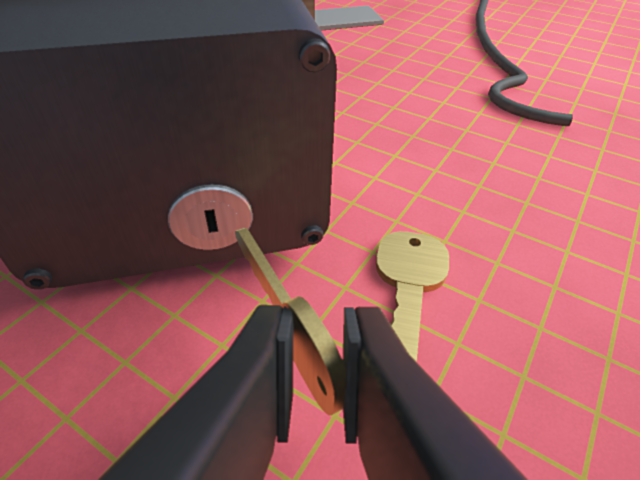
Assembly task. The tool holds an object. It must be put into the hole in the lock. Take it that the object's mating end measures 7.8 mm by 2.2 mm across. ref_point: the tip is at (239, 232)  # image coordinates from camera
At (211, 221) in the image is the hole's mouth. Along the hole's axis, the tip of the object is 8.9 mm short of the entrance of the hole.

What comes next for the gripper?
Tilt the object's tail end 15 degrees left, pivoting on its tip. Shift the object 7 mm left and 3 mm away from the camera. Then slide it straight in.
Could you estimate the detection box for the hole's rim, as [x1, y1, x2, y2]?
[203, 208, 218, 233]
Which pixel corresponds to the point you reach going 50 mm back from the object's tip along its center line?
(340, 401)
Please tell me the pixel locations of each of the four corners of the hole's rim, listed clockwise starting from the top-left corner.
(203, 210), (214, 208), (218, 231), (208, 233)
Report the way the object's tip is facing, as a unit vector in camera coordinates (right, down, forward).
[-0.48, -0.63, 0.61]
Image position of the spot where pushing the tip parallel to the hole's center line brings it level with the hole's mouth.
(235, 210)
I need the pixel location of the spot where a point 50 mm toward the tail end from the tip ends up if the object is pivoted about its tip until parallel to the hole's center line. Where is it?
(273, 425)
